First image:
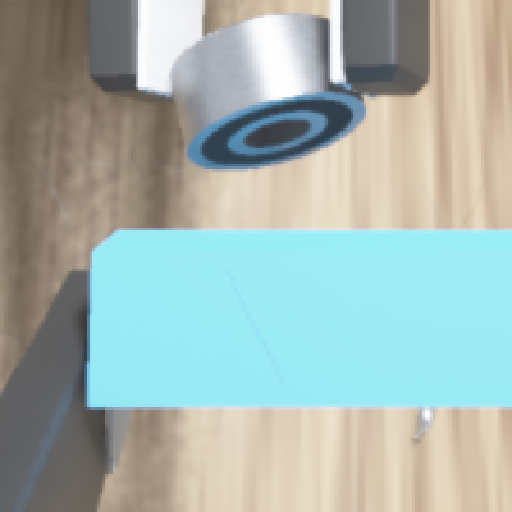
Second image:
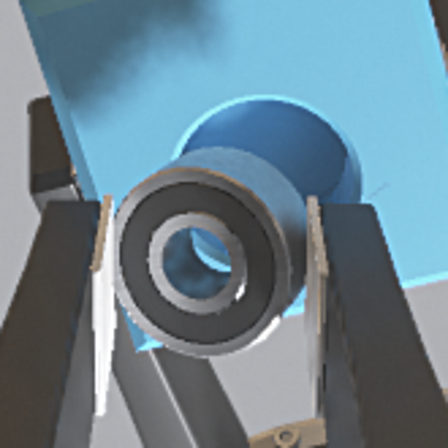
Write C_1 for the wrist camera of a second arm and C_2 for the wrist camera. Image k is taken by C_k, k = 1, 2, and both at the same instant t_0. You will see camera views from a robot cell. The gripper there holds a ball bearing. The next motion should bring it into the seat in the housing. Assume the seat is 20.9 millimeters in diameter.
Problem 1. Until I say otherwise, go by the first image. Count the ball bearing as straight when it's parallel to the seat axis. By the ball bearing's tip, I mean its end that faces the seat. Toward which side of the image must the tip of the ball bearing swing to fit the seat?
Left

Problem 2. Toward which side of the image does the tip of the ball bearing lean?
Right

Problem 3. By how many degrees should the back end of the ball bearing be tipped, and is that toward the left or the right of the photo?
14°, toward the right.

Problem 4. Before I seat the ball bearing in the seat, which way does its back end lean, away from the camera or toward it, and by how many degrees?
Away from the camera, by 16 degrees.

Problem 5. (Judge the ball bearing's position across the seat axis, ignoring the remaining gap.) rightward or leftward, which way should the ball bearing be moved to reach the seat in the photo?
rightward
